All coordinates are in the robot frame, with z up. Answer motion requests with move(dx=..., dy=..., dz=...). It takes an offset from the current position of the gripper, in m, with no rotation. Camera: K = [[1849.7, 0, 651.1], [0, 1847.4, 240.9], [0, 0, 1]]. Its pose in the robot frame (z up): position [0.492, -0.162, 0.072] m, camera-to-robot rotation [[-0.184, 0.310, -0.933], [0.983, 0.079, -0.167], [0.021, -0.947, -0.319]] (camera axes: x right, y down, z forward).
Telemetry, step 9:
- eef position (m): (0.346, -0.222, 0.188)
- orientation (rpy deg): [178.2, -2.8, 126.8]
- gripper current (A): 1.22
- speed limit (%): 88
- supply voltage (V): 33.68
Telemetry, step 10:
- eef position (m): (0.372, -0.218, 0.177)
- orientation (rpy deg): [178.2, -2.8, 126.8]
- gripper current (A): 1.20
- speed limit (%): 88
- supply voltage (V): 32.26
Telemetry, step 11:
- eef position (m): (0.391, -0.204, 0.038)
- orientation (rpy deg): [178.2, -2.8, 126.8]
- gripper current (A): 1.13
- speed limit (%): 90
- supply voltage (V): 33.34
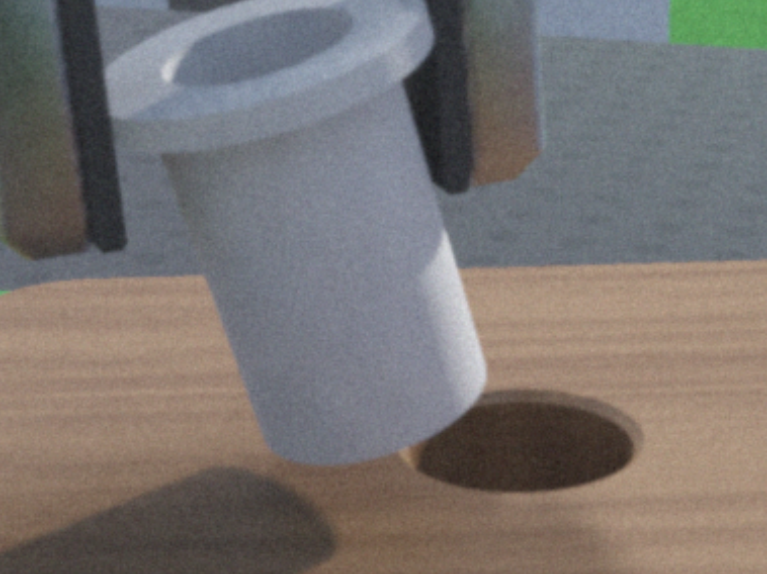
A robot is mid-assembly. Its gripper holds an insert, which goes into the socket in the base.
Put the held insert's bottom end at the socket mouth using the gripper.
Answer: move(dx=-0.005, dy=0.008, dz=-0.004)
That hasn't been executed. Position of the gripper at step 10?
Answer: (0.372, -0.218, 0.177)
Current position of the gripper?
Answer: (0.391, -0.204, 0.038)
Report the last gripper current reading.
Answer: 1.13 A
